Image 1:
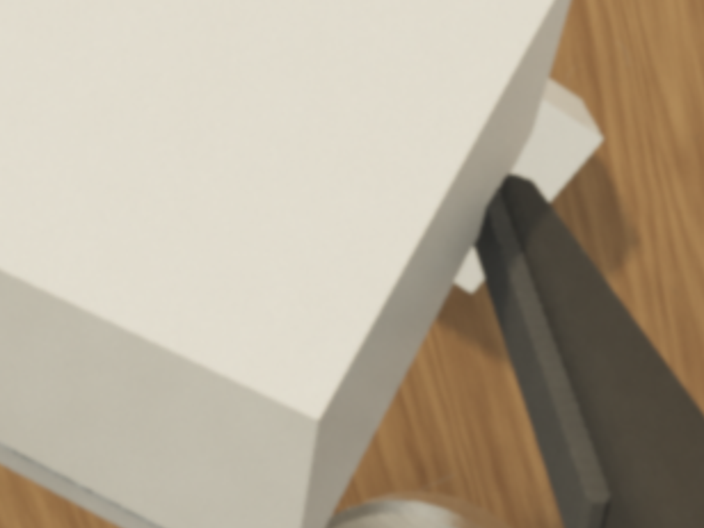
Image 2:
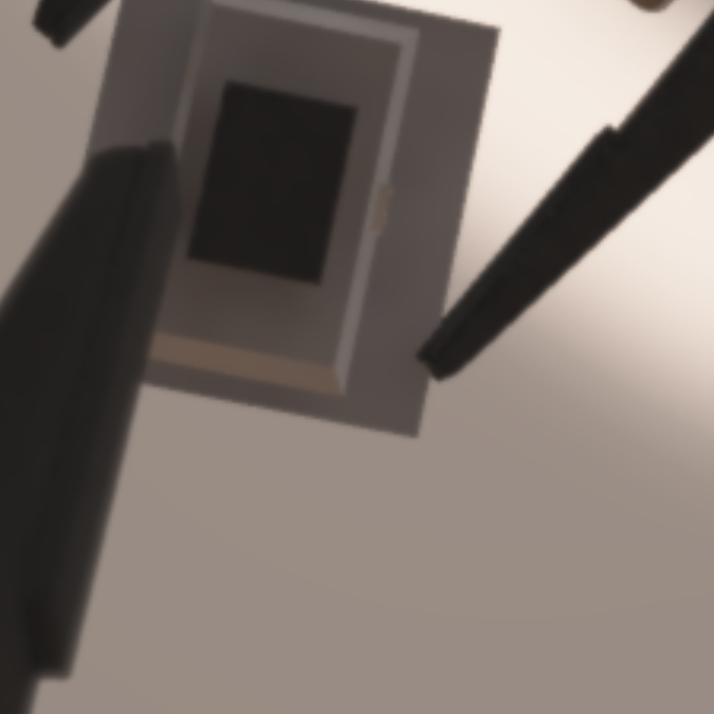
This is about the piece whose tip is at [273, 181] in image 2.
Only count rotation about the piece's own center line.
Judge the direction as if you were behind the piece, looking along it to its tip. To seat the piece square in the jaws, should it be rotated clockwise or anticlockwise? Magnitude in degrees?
anticlockwise, 30°
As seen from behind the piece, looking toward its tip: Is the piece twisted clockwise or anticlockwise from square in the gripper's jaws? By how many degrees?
clockwise, 30°
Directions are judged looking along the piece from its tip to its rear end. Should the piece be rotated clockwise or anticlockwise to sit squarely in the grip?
clockwise
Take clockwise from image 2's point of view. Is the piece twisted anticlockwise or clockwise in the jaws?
anticlockwise
